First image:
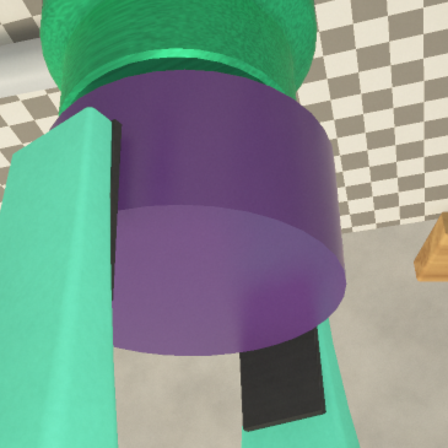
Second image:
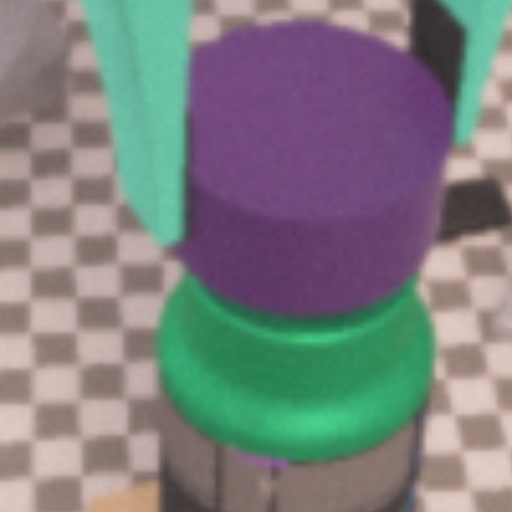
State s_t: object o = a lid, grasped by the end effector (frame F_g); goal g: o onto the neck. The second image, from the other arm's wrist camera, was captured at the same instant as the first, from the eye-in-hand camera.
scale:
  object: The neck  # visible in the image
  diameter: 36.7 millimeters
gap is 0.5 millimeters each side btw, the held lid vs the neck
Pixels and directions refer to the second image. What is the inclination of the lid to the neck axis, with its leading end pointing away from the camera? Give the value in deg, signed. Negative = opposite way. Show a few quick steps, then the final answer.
If it were straight, the lid would be seen about 46° from end-on
It's seen about 44° from end-on
Its back end leans 46 - 44 = 2° towards the camera, so its leading end points away from the camera
=> 2

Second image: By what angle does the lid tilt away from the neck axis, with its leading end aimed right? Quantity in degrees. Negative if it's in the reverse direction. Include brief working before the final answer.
Leading end at (299, 211)
10 mm back along its center line: (302, 164)
If it were straight, that would be at (302, 163)
The difference has a component of 0.7 px right
At about 6.78 px/mm, that's 0.7 / 6.78 = 0.1 mm
Its back end leans asin(0.1 / 10) = 1° that way, so its leading end points left
=> -1

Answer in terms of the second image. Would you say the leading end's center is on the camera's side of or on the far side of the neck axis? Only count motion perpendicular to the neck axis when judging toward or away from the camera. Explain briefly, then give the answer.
The second image: leading end at (299, 211), neck at (302, 249)
The first image: leading end at (187, 175), neck at (177, 145)
Let g be the gap along the axis, d the offset away from the second image's camera, and s the offset to the right in the second image
s ≈ -0.9 mm
In the second image it looks 5.7 mm out along the axis: 0.7 g + 0.72 d = 5.7
In the first image it looks 1.5 mm across the axis (right is positive): 0.99 d + 0.15 s = 1.5
Solving: g = 6.4 mm, d = 1.7 mm
=> Far side
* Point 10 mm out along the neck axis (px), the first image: (177, 199)
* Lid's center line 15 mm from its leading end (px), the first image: (185, 263)
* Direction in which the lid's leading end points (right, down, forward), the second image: [-0.06, 0.68, 0.73]
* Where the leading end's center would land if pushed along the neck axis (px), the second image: (297, 242)
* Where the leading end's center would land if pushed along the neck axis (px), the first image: (187, 140)
